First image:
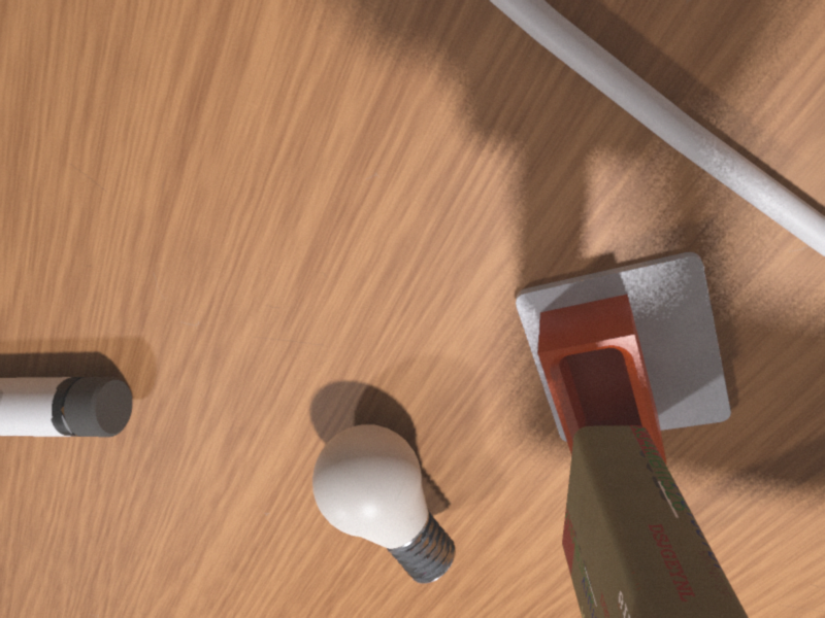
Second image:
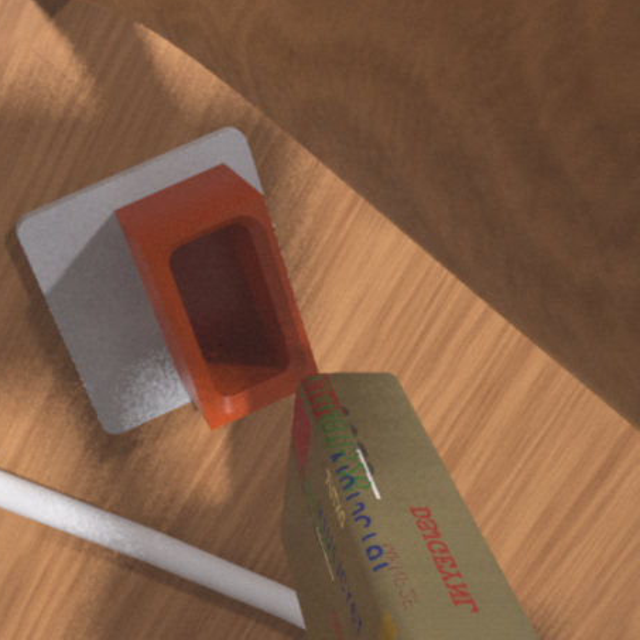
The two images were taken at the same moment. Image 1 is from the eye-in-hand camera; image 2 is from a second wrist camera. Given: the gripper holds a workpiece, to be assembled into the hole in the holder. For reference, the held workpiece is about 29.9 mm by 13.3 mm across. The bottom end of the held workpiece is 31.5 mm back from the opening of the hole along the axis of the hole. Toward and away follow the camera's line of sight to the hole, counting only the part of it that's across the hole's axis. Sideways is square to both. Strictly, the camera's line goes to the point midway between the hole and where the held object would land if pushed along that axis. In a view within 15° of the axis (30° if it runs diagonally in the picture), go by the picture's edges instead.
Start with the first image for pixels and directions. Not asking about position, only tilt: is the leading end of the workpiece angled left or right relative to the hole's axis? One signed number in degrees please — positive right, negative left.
-12

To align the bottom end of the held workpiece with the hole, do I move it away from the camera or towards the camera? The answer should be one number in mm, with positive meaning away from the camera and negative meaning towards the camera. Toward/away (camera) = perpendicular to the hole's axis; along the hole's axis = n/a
6.6

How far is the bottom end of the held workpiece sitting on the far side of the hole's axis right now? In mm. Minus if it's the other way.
-6.6

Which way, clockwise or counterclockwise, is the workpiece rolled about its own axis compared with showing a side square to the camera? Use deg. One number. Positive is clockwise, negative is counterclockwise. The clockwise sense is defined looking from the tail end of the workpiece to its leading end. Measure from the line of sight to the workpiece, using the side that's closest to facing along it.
22

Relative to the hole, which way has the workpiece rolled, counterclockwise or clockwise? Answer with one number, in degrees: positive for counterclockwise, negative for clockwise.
-19

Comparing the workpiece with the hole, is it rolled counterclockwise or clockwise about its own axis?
clockwise

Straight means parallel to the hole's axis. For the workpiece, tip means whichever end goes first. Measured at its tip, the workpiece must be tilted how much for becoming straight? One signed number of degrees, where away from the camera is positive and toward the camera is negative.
-3°

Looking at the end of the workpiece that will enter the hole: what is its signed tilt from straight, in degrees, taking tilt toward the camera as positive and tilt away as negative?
-3°

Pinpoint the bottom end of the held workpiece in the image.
(602, 490)

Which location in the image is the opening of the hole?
(604, 410)

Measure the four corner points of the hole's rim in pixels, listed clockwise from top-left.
(555, 362), (621, 350), (649, 455), (588, 463)

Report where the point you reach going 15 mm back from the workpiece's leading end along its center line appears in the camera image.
(626, 552)

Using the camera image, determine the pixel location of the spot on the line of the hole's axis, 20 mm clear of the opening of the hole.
(608, 472)

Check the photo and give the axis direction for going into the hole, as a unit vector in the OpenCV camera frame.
[0.20, -0.51, 0.84]

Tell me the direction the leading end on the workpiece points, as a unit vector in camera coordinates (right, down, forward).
[0.00, -0.43, 0.90]

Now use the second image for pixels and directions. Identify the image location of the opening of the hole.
(236, 318)

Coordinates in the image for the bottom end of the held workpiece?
(336, 461)

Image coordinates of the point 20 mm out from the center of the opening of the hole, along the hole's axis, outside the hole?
(286, 380)

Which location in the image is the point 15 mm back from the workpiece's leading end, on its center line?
(369, 546)

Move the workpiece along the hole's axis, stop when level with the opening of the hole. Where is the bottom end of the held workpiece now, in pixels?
(248, 350)

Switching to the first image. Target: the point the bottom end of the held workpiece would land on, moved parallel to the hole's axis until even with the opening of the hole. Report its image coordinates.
(596, 387)
